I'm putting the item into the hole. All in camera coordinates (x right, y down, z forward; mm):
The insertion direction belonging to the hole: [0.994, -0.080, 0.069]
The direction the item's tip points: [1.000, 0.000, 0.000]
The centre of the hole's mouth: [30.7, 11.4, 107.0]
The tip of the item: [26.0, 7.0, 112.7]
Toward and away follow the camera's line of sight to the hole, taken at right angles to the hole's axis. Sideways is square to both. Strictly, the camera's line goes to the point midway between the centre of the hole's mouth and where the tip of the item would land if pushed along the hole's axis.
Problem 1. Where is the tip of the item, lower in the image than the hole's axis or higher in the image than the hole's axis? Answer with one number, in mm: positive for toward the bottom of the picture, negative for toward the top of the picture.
-5.4

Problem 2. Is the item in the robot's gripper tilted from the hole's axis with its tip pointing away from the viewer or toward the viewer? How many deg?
toward, 3 degrees

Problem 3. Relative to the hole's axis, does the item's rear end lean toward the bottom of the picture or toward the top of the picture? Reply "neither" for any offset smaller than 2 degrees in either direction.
up

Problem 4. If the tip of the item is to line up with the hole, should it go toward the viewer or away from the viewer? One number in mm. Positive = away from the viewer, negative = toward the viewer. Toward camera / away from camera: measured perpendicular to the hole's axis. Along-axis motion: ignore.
-5.5
